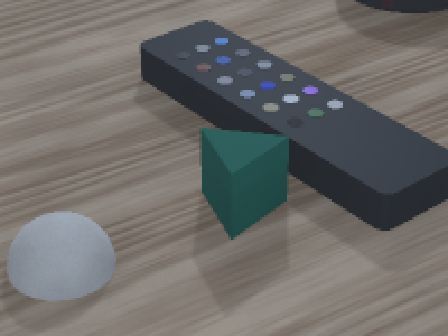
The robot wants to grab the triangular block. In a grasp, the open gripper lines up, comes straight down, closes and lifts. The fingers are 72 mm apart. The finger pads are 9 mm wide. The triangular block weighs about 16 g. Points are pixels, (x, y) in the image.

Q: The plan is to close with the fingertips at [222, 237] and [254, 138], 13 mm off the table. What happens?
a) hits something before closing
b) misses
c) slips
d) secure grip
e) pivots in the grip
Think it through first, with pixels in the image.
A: Way in: clear.
The fingers overlap it by 18 mm from their tips.
Width at the pads: 30 mm
Once gripped, the pads press on it head-on.
Weight: about 16 g
Center of mass: [240, 178], 6 mm horizontally from the middle of where it's gripped
The pads can hold that.
Answer: d
